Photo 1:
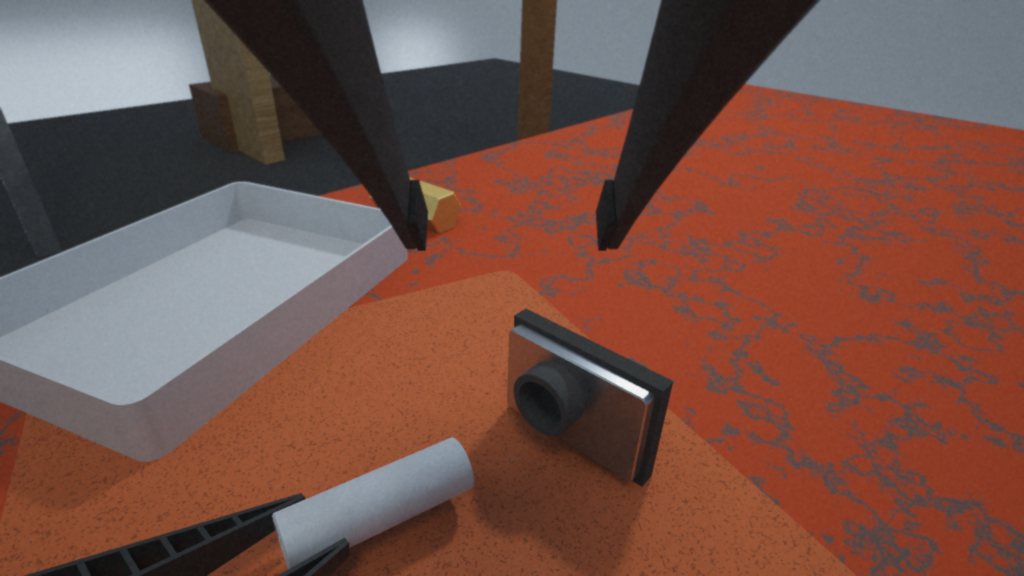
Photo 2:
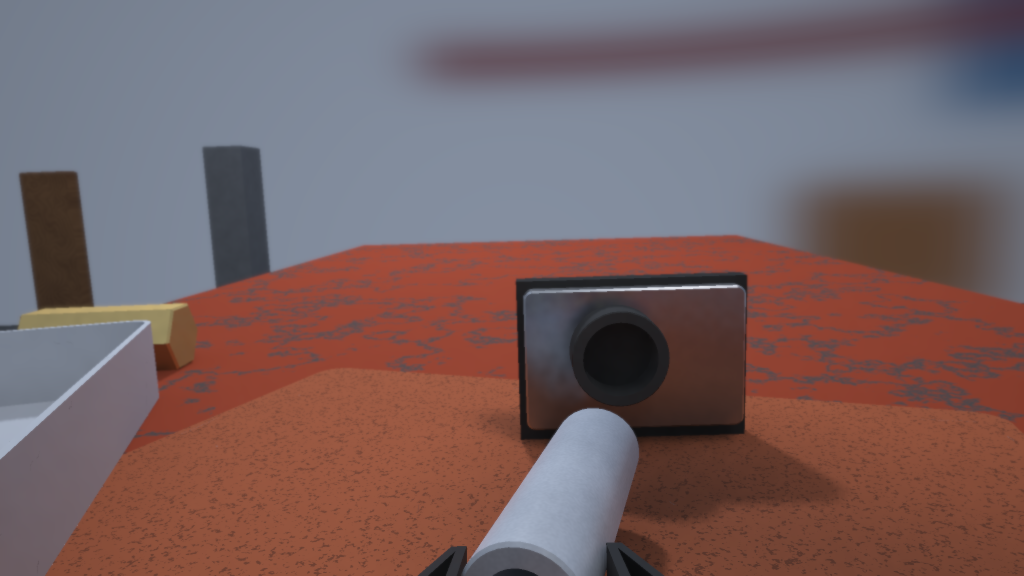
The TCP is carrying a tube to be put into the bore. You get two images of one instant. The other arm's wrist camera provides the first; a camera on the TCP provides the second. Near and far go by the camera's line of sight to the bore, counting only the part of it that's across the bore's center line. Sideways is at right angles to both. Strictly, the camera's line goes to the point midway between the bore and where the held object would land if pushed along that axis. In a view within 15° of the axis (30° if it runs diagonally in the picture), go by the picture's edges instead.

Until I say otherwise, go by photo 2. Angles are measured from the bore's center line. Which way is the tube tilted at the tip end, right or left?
Right
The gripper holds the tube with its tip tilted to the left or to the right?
The tip is tilted to the right.
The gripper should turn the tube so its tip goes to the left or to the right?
So the tip goes to the left.
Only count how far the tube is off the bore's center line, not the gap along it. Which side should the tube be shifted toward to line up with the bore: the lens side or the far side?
the lens side
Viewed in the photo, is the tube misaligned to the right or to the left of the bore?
Left
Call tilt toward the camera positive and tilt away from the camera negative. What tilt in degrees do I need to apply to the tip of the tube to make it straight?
+6°
